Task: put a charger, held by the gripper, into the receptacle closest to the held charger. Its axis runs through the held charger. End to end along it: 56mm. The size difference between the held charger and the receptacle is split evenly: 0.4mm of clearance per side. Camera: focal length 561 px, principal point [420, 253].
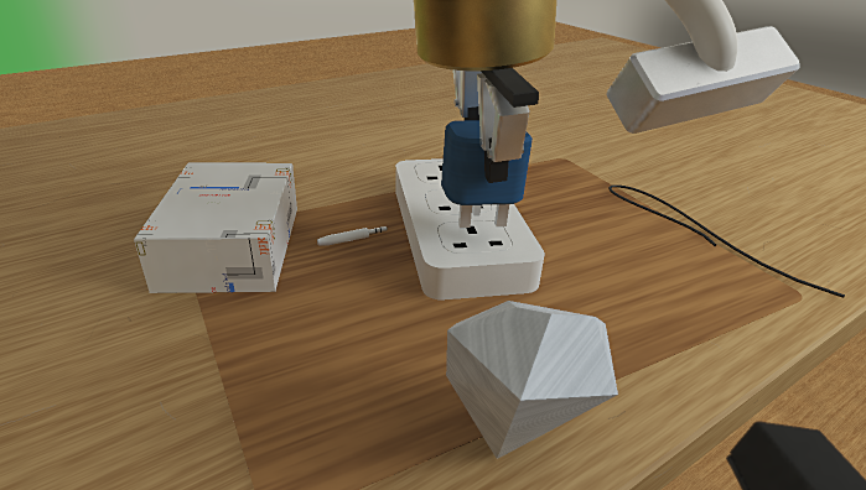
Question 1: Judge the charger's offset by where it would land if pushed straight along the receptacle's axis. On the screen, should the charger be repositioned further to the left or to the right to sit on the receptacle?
It should be repositioned further to the left.
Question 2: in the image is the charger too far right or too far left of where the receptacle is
too far right
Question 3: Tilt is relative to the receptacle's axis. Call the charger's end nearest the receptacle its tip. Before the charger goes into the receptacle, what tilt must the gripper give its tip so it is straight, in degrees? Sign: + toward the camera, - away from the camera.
-3°
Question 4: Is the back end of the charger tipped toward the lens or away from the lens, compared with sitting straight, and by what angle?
Away from the lens, 3°
